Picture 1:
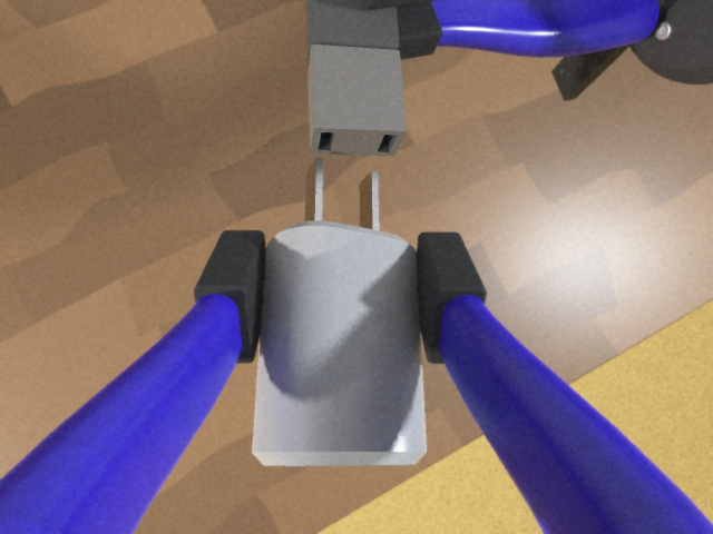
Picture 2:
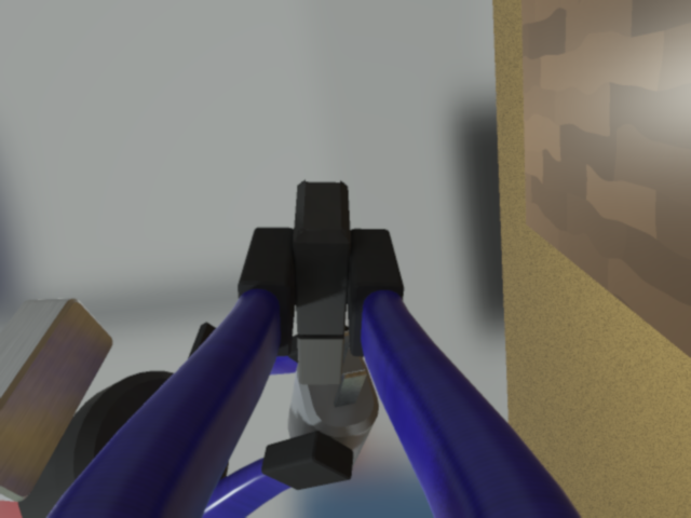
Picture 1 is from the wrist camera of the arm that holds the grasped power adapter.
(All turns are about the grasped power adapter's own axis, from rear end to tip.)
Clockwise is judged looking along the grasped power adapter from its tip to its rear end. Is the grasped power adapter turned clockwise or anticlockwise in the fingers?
Anticlockwise
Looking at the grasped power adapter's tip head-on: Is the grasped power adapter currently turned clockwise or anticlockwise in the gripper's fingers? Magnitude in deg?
Anticlockwise, 23 degrees
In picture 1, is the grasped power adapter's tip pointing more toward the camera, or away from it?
Away
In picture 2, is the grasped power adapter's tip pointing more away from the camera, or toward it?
Toward
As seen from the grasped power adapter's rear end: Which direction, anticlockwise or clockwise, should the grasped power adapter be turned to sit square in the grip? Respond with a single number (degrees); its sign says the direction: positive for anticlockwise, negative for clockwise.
+23
